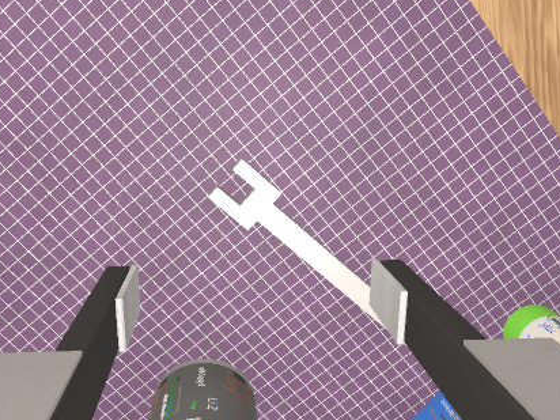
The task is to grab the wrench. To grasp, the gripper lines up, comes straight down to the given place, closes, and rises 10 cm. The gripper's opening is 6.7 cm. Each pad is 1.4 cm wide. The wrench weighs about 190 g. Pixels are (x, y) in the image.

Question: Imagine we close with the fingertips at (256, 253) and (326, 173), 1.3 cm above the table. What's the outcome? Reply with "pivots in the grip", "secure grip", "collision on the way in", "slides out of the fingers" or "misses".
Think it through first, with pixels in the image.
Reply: Way in: clear.
Between the pads: nothing. They close 0.4 cm short of it.
Answer: misses
